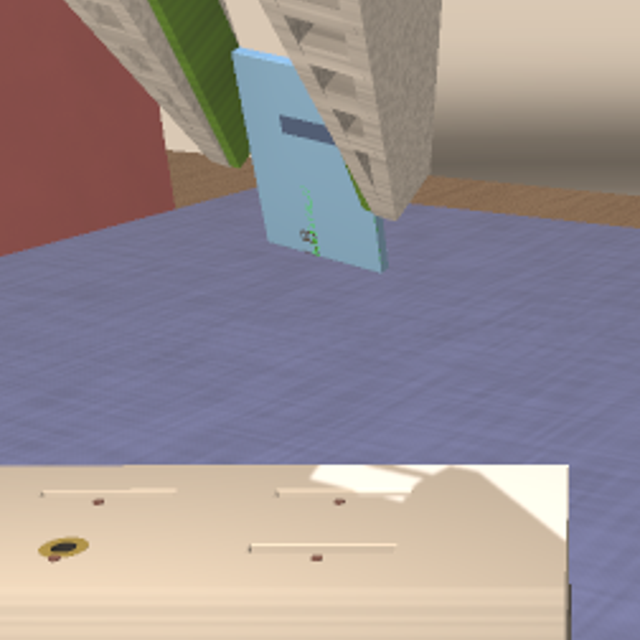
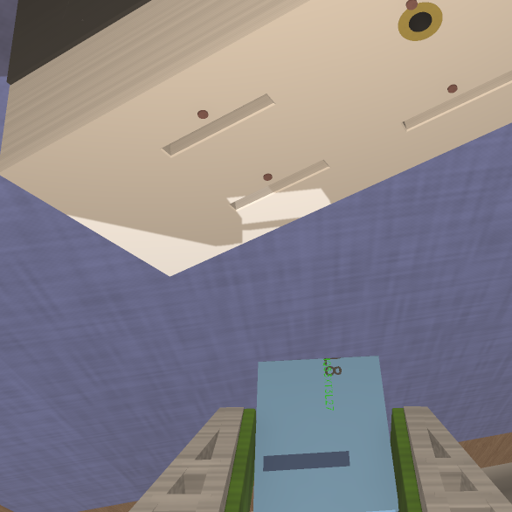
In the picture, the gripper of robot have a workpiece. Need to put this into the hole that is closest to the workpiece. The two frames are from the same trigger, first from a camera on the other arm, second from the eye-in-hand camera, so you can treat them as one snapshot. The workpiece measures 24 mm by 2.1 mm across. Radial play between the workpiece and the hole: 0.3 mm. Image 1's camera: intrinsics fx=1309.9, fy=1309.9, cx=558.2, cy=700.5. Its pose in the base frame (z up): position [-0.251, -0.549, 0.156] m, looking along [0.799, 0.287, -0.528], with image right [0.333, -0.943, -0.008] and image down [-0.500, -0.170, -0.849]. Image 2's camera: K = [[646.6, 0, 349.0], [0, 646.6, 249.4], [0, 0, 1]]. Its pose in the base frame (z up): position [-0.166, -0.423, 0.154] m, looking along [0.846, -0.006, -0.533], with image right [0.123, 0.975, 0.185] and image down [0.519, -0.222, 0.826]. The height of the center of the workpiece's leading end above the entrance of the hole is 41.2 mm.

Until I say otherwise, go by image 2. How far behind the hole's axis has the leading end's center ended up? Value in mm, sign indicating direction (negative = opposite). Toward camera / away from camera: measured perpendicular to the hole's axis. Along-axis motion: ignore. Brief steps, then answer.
Image 2: leading end at (318, 361), hole at (278, 186)
Image 1: leading end at (327, 255), hole at (343, 492)
Let g be the gap along the axis, d the offset away from image 2's camera, and s the offset to the right in image 2
s ≈ 2.3 mm
In image 2 it looks 35.6 mm out along the axis: 0.78 g + 0.63 d - 0.01 s = 35.6
In image 1 it looks 1.4 mm across the axis (right is positive): 0.58 d - 0.81 s = 1.4
Solving: g = 41.1 mm, d = 5.6 mm
Final answer: 5.6
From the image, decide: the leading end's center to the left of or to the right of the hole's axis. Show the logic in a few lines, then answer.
Leading end at (318, 361), hole at (278, 186)
Gap along the axis ≈ 41.2 mm
Pushed straight in, it lands at (290, 200)
Its miss has a component of 10.1 px to the right
Scale that way ≈ 4.35 px/mm
Offset = 10.1 / 4.35 = 2.3 mm
Final answer: Right
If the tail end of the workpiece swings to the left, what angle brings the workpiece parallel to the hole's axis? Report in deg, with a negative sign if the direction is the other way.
-6
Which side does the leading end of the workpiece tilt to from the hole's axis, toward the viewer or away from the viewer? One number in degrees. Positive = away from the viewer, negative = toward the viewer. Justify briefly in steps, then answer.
If it were straight, the workpiece would be seen about 67° from end-on
It's seen about 53° from end-on
Its tail end leans 67 - 53 = 14° toward the viewer, so its leading end points away from the viewer
Final answer: 14
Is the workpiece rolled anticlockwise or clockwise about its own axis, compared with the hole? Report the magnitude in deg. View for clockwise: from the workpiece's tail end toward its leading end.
29° clockwise
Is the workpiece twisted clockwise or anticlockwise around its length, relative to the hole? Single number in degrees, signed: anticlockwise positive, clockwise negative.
-29
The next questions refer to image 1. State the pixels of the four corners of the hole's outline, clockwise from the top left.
(278, 490), (410, 489), (409, 495), (275, 495)
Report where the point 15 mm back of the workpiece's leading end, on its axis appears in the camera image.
(314, 170)
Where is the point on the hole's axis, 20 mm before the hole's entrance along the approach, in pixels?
(332, 387)
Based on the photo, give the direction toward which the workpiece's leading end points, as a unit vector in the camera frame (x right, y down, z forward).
[0.02, 0.68, 0.73]
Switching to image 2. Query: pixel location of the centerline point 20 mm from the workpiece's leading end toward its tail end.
(323, 452)
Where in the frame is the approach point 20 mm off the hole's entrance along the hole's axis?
(290, 260)
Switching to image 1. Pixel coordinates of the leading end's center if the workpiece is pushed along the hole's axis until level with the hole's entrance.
(349, 480)
